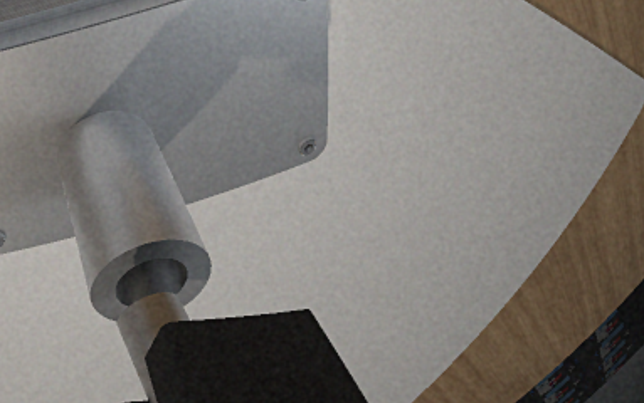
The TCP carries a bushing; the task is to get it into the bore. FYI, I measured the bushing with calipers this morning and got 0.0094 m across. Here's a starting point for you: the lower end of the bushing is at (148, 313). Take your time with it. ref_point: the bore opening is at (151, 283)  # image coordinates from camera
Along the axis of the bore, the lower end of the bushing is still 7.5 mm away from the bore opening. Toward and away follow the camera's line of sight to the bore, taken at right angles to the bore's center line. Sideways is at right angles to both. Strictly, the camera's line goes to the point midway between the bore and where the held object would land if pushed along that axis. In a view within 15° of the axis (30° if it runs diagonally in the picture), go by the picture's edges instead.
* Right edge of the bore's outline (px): (187, 270)
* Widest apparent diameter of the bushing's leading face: 67 px
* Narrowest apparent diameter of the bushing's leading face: 31 px
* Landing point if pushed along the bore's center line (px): (136, 275)

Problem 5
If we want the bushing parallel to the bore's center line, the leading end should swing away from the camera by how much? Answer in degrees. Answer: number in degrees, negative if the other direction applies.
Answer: 7

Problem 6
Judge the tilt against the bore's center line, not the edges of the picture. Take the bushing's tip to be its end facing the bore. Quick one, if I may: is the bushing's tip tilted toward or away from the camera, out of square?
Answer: Toward

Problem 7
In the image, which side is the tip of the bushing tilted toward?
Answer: Left

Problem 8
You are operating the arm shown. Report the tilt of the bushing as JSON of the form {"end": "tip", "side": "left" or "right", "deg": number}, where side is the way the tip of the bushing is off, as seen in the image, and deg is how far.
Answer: {"end": "tip", "side": "left", "deg": 6}

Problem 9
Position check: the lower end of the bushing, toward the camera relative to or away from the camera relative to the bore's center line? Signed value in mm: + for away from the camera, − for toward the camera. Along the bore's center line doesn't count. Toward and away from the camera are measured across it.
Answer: -3.1

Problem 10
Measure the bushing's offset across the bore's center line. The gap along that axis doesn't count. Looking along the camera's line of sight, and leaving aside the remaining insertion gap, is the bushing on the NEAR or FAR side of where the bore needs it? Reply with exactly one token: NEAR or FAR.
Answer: NEAR
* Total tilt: 9 deg
